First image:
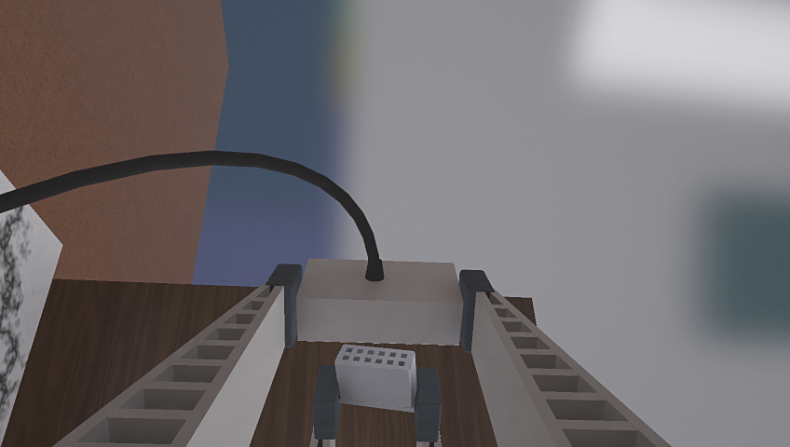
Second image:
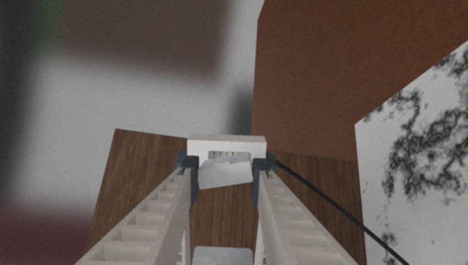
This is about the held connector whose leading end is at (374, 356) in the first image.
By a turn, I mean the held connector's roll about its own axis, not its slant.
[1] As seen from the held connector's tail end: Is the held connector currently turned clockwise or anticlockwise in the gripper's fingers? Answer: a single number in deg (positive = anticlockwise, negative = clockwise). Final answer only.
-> 13.6
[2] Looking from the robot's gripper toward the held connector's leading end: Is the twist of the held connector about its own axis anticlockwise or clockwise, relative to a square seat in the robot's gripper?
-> Anticlockwise
